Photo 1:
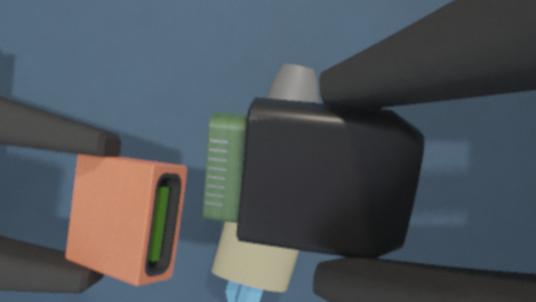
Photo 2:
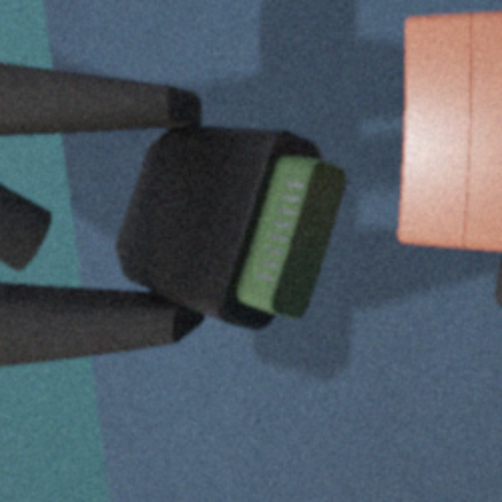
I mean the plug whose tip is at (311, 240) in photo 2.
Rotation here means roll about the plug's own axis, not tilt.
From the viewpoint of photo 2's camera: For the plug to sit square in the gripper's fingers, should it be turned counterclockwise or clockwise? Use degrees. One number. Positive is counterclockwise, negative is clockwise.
20
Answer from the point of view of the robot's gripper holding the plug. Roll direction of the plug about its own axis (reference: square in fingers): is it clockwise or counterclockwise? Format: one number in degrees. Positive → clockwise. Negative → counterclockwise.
-20
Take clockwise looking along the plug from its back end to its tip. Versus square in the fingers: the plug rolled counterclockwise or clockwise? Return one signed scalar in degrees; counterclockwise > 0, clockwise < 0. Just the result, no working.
20
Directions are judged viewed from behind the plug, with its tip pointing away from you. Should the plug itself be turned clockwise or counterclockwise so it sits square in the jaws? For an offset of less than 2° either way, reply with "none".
clockwise
